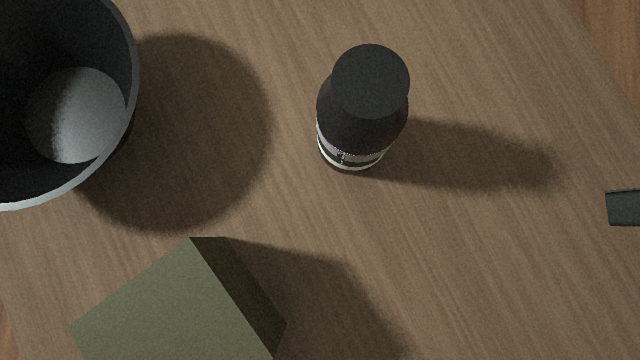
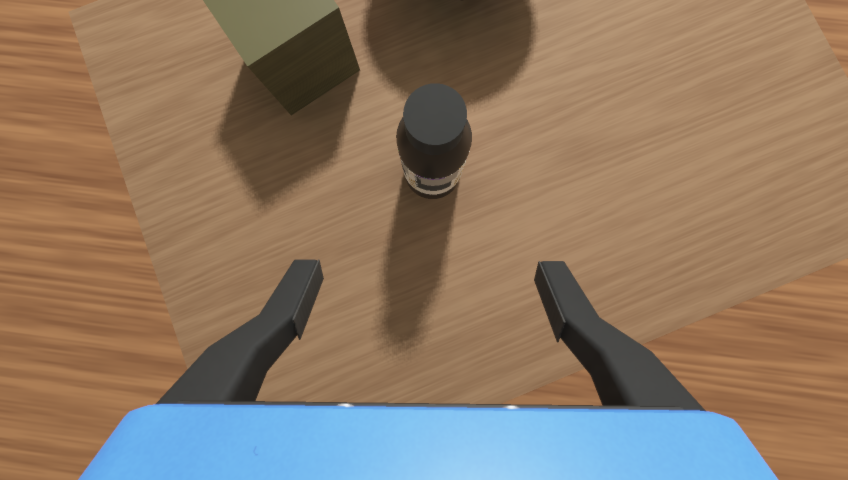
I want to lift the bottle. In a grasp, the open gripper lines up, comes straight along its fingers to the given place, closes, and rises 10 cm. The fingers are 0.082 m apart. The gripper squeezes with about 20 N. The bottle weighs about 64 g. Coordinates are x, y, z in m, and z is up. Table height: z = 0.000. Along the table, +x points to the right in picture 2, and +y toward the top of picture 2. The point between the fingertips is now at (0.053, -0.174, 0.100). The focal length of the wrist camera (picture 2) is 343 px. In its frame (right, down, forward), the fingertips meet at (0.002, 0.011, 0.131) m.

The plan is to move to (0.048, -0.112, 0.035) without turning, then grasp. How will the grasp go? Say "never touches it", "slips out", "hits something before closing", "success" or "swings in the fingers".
success

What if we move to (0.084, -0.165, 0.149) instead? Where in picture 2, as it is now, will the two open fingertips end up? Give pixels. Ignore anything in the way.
(386, 229) and (725, 231)

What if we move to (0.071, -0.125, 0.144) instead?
(342, 85) and (651, 85)
